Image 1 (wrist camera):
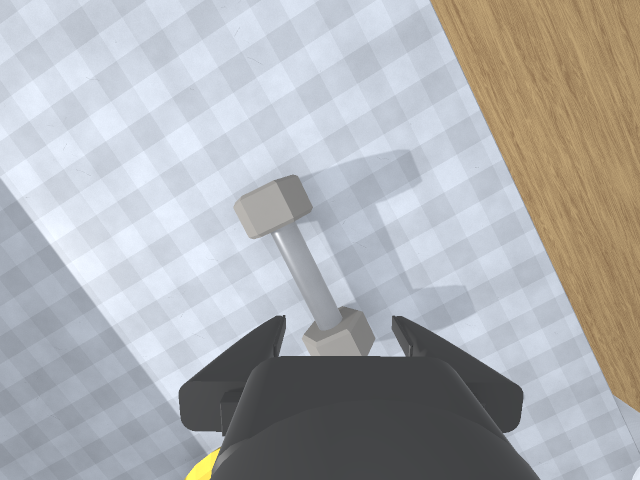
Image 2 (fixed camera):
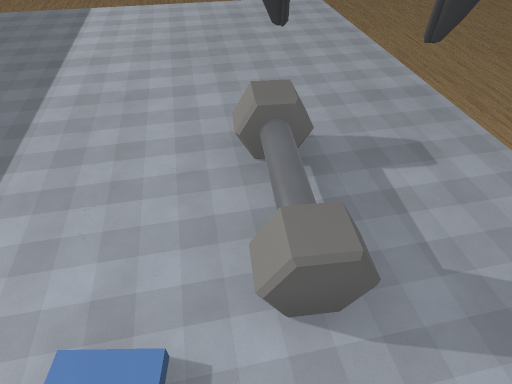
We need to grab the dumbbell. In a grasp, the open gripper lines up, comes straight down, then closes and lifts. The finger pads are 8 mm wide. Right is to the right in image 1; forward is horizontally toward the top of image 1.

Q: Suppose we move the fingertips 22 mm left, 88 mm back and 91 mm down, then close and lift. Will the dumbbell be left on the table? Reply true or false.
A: true

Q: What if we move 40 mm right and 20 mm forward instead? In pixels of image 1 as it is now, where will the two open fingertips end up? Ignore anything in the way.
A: [356, 288] and [464, 288]

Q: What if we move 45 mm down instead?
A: [293, 294] and [376, 294]
